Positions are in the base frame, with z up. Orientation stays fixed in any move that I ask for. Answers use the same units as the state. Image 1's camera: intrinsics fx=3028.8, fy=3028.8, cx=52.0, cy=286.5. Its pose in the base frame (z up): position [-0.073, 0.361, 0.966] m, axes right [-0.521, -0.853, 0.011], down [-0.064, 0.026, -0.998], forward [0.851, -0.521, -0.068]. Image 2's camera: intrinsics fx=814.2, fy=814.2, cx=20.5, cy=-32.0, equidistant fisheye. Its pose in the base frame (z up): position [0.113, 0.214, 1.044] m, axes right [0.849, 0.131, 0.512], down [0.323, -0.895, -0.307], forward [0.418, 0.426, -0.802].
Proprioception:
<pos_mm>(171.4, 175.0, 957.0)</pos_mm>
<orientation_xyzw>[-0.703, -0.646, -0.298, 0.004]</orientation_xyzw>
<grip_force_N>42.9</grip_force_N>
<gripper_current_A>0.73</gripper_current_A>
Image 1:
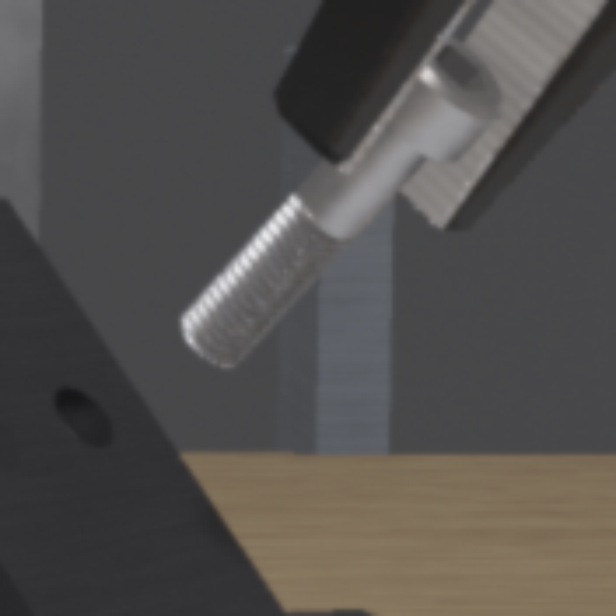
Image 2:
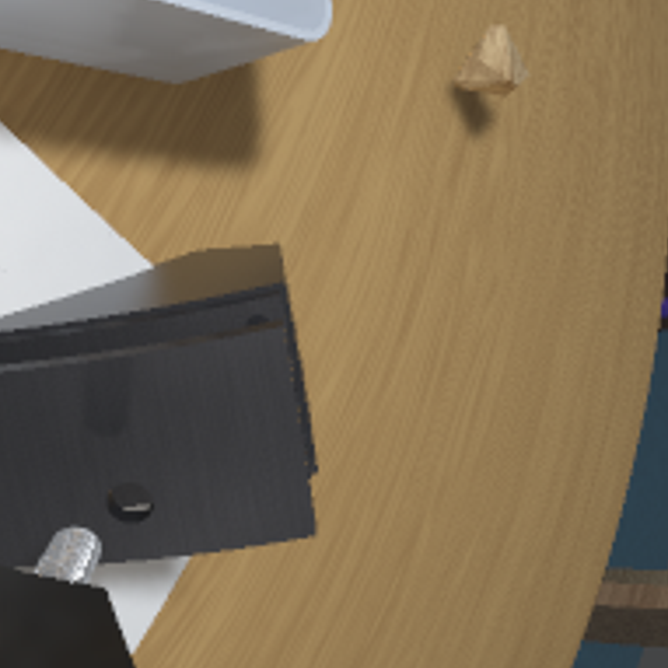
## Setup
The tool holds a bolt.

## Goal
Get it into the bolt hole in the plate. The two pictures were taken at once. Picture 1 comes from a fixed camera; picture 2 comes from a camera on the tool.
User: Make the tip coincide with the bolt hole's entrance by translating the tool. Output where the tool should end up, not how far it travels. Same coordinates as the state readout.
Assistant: (188.9, 179.6, 947.3)
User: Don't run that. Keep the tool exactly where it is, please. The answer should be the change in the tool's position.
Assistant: (0.0, 0.0, 0.0)
